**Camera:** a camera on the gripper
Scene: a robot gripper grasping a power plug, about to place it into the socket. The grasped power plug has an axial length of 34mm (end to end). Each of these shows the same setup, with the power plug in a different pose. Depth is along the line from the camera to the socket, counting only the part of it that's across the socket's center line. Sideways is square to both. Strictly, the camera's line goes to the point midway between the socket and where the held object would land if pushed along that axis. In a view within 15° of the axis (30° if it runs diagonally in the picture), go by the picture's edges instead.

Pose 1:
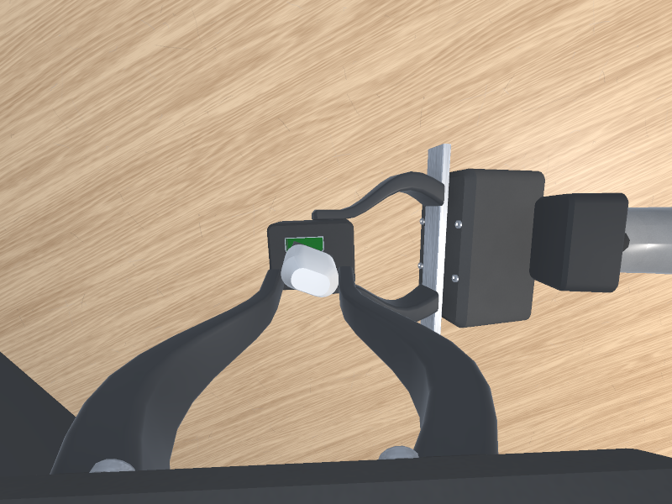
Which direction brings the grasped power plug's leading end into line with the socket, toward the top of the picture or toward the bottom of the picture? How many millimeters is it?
up, 2 mm

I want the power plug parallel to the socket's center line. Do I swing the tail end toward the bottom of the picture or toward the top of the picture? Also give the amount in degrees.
up, 5°

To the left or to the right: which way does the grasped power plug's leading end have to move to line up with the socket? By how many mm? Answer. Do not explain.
left, 5 mm

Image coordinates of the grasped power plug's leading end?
(309, 257)

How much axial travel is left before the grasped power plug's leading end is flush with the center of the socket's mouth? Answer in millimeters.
Can't tell exactly from nearly end-on: roughly 11 to 28 mm. A side view would settle it.

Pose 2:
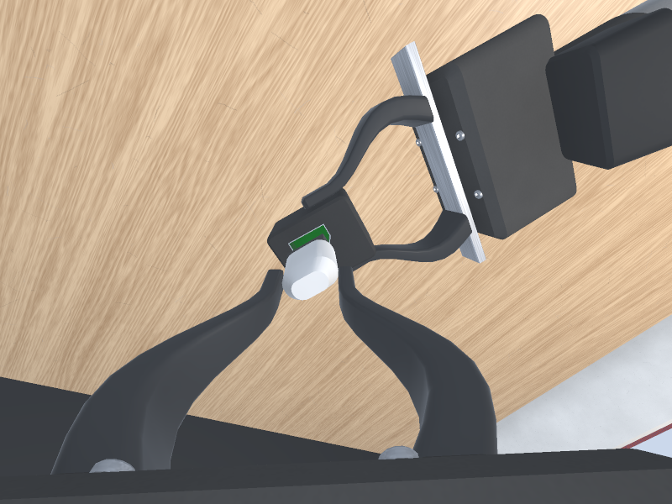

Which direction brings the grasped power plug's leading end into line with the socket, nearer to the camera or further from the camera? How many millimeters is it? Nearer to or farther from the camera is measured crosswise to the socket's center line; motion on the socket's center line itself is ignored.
0 mm

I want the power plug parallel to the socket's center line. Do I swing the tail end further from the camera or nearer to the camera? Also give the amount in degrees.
further, 1°

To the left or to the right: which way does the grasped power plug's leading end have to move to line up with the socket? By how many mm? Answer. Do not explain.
0 mm

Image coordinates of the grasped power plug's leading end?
(310, 252)

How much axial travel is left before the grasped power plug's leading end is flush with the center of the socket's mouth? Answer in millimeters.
12 mm

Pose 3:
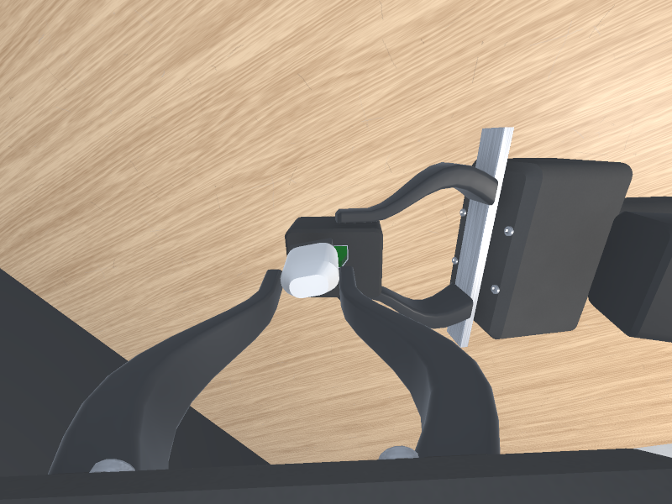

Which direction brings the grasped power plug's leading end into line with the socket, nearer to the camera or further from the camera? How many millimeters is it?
further, 2 mm

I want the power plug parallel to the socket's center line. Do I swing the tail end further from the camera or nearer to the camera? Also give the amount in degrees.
0°

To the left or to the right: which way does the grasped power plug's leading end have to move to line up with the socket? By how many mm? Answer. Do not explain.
right, 7 mm

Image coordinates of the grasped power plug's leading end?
(313, 251)

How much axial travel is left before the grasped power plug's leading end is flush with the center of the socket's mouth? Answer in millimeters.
4 mm

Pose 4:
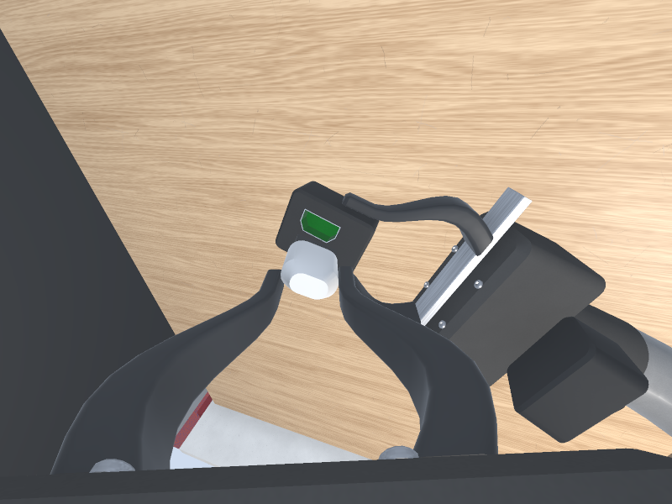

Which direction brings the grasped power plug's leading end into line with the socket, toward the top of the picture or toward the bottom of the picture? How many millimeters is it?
up, 6 mm

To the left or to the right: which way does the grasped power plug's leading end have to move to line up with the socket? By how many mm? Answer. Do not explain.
left, 4 mm

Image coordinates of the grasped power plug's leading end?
(313, 251)

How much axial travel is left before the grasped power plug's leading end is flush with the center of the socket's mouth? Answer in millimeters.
20 mm

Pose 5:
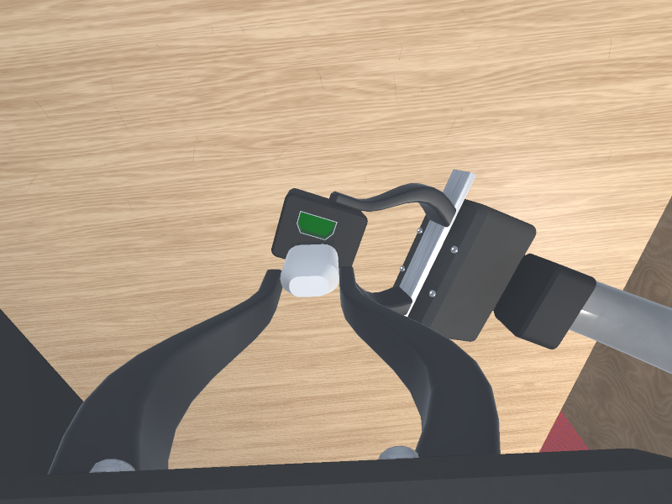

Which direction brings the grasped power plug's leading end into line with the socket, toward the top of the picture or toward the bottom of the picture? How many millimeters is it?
up, 6 mm

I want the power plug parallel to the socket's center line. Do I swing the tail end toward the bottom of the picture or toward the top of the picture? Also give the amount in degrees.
up, 5°

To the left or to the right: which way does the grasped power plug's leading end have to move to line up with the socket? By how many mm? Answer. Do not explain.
right, 2 mm

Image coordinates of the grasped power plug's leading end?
(313, 251)

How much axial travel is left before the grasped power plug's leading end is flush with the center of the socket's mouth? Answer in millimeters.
Can't tell exactly from nearly end-on: roughly 16 to 33 mm. A side view would settle it.

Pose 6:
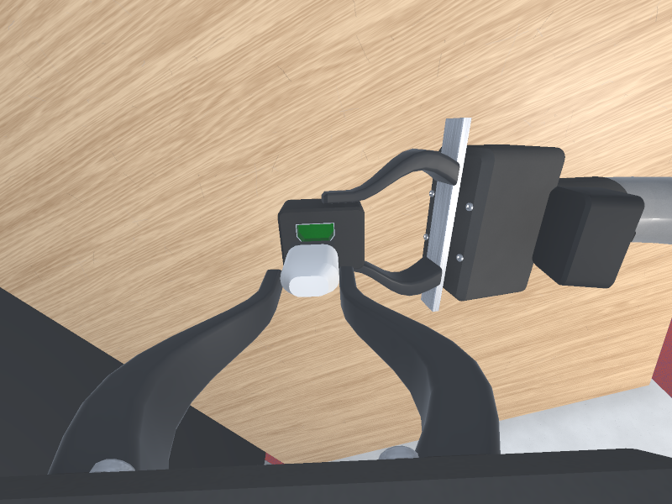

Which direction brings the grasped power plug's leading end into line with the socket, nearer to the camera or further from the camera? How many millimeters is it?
0 mm

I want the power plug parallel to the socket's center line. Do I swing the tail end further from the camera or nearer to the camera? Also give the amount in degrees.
0°

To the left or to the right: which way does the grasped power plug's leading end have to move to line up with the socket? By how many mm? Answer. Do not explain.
0 mm

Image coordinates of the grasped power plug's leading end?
(313, 251)

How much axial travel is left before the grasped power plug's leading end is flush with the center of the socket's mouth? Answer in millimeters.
25 mm

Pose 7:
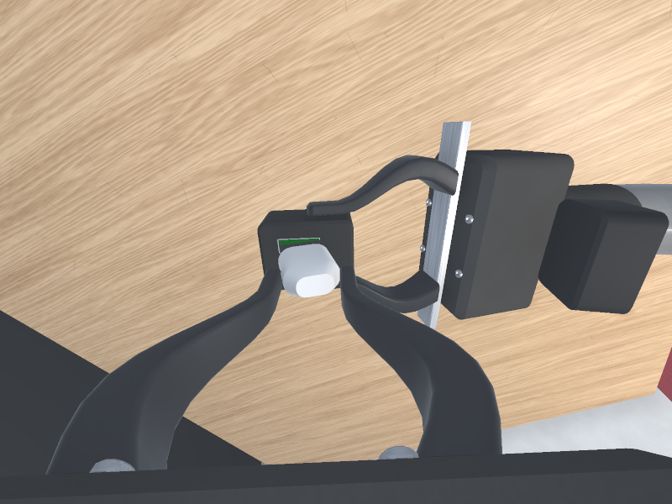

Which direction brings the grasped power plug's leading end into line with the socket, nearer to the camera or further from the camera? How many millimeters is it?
further, 2 mm

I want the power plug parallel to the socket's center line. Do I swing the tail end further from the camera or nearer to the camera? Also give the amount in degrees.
further, 4°

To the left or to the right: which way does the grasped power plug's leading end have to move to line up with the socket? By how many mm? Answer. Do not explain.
left, 1 mm

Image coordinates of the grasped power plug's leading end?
(301, 252)

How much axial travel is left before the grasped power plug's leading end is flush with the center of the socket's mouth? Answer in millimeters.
9 mm

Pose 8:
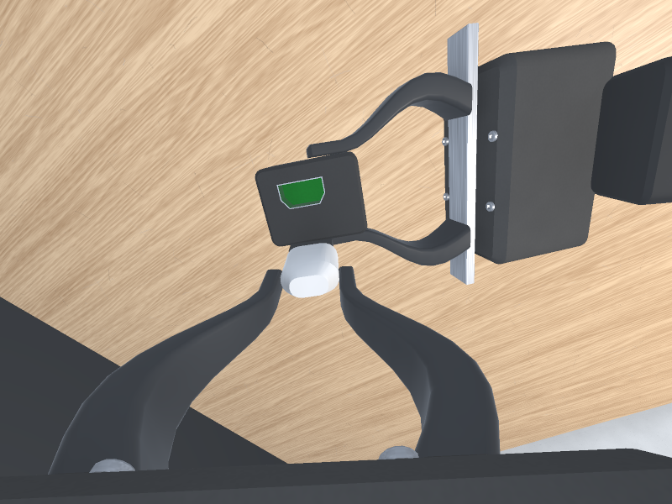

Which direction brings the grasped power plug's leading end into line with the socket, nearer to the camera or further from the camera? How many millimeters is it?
nearer, 22 mm

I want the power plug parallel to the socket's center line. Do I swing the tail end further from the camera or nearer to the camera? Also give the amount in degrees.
nearer, 1°

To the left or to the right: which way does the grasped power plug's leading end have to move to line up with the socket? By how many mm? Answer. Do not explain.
left, 18 mm

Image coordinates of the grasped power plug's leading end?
(313, 251)

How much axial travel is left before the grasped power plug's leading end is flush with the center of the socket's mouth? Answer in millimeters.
Can't tell exactly from nearly end-on: roughly 0 to 11 mm. A side view would settle it.
